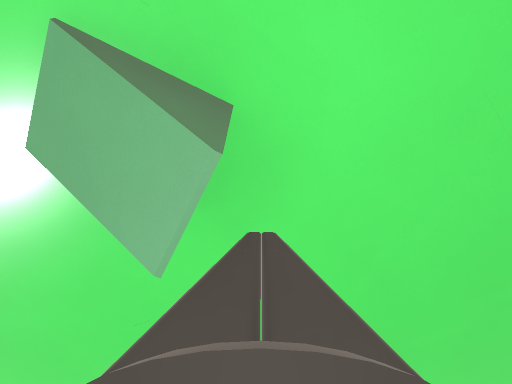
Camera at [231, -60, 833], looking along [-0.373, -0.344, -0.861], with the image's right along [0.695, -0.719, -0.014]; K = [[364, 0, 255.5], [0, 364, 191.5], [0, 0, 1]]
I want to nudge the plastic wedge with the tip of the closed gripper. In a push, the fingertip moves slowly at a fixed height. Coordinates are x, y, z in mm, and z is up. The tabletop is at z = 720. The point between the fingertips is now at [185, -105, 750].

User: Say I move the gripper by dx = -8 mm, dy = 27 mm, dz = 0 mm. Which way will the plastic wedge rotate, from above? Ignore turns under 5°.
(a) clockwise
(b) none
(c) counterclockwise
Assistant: b
